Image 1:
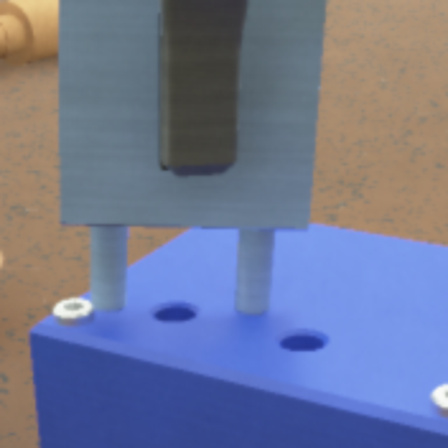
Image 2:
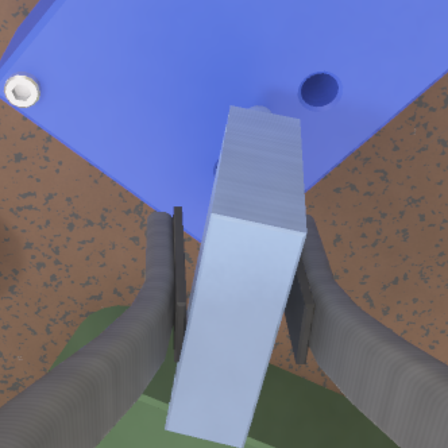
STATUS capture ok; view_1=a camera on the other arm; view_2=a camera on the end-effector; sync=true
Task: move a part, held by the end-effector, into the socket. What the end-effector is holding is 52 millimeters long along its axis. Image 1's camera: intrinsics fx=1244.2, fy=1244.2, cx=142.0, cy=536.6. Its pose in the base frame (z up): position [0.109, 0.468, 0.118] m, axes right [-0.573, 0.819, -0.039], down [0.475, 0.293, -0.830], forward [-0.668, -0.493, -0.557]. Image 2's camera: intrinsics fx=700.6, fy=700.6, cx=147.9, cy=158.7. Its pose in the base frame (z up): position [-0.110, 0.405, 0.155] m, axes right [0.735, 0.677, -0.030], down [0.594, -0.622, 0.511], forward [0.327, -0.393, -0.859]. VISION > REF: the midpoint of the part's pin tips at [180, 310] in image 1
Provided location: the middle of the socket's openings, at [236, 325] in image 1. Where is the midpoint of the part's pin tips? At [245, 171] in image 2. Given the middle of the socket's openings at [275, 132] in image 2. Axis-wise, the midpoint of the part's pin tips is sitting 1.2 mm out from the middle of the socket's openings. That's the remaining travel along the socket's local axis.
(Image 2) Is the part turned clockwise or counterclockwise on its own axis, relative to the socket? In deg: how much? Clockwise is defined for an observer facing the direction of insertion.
33 deg counterclockwise
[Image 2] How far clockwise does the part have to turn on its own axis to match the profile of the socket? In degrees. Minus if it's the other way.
33
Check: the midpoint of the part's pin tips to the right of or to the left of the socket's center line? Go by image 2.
Left
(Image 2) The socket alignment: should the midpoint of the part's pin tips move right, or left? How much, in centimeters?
0.73 cm right
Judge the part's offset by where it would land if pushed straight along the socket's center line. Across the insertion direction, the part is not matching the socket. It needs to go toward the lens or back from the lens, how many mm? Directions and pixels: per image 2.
Toward the lens, 6.7 mm.
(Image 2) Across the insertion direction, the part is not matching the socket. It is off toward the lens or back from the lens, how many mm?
Back from the lens, 6.7 mm.
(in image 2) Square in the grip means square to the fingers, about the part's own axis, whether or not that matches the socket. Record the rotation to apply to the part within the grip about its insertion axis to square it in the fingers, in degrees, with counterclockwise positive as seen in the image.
+8°
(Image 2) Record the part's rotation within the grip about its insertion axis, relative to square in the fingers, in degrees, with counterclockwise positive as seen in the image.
-8°
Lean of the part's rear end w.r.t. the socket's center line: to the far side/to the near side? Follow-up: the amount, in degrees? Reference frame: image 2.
7 deg to the near side
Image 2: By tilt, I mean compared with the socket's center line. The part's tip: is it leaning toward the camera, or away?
away
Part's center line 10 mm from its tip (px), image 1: [182, 248]
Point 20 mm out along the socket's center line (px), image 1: [237, 203]
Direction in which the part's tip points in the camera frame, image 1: [-0.02, 0.90, 0.43]
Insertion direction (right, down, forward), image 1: [0.04, 0.83, 0.56]
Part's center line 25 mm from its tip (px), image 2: [239, 237]
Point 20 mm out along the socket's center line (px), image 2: [290, 188]
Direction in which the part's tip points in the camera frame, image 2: [0.17, -0.43, 0.89]
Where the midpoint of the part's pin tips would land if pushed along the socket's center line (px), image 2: [245, 168]
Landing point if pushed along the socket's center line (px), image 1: [180, 316]
